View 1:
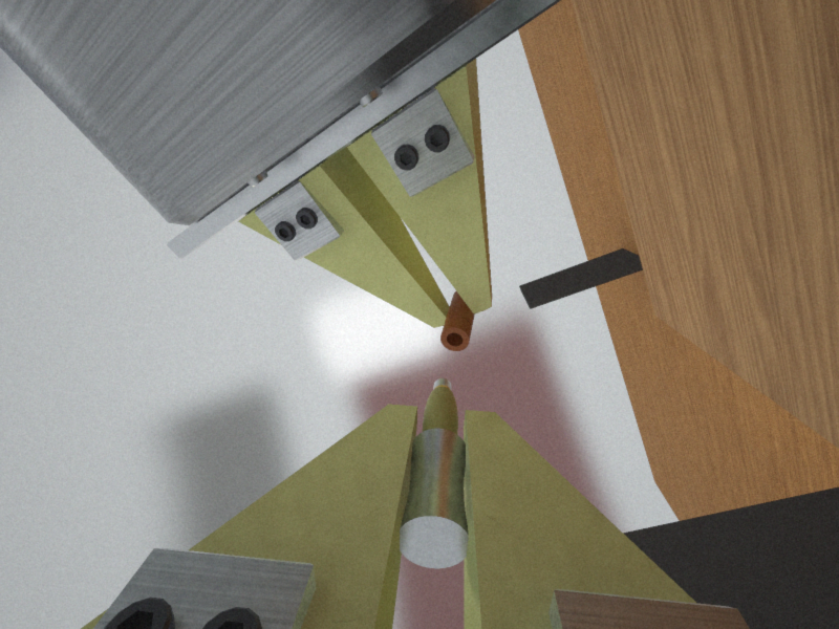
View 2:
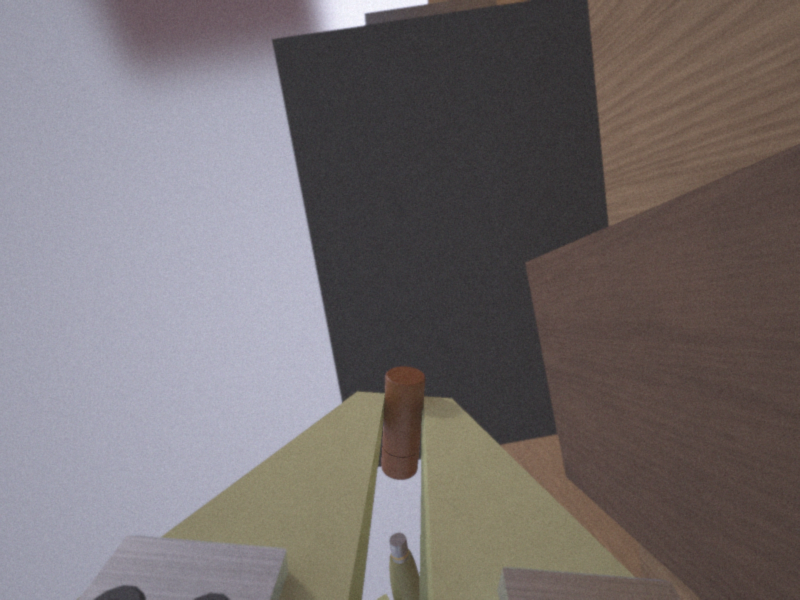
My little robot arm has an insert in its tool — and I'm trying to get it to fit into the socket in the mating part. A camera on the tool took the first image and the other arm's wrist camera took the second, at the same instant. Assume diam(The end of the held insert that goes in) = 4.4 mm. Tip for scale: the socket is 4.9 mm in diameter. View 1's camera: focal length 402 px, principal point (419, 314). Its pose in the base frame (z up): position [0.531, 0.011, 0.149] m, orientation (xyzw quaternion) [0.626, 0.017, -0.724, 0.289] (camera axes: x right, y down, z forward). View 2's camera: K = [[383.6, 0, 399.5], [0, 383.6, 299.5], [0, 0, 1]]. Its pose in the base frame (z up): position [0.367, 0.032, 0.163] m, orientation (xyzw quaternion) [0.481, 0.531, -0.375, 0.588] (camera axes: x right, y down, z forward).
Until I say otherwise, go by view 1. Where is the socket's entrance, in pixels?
(454, 339)

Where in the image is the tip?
(442, 385)

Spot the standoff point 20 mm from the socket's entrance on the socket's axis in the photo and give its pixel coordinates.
(442, 385)

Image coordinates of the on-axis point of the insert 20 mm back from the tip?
(439, 438)

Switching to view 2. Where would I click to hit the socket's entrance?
(399, 466)

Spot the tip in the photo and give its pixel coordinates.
(397, 539)

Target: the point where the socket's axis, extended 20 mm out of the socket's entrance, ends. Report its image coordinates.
(395, 532)

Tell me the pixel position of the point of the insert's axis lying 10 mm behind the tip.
(403, 572)

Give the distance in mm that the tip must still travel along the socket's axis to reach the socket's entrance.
21 mm

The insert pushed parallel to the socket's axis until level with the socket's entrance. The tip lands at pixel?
(402, 469)

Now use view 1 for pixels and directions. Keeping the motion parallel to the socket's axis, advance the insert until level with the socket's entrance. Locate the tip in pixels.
(455, 336)

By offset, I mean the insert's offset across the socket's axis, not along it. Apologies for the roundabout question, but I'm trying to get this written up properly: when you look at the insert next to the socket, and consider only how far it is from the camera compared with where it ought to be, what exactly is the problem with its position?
It's too close to the camera

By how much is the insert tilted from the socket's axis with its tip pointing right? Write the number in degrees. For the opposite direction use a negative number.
-6

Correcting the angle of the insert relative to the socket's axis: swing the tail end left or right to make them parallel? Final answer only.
left

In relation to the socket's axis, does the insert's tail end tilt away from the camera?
no

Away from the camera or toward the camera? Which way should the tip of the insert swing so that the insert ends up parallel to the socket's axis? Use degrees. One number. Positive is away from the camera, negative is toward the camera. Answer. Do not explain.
-12
